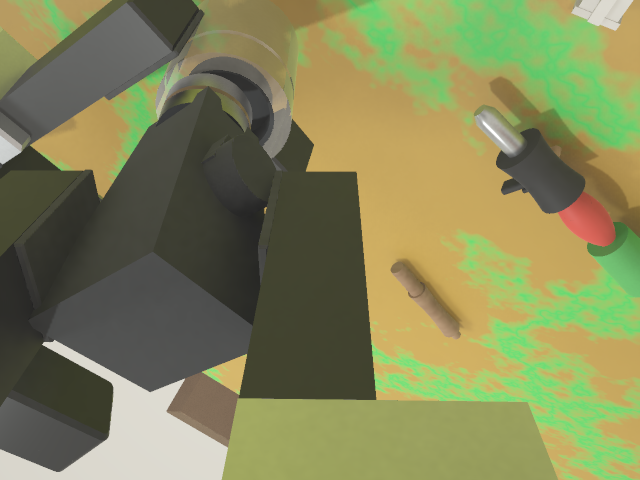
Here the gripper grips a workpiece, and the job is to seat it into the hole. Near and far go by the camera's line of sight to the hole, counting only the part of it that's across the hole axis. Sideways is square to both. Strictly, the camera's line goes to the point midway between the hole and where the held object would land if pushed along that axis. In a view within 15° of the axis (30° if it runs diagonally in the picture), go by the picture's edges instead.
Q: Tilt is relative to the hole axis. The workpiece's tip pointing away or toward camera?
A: toward

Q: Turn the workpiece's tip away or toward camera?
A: away

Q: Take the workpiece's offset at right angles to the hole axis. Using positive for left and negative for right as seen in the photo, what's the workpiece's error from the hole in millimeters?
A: +3 mm

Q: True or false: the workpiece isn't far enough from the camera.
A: True
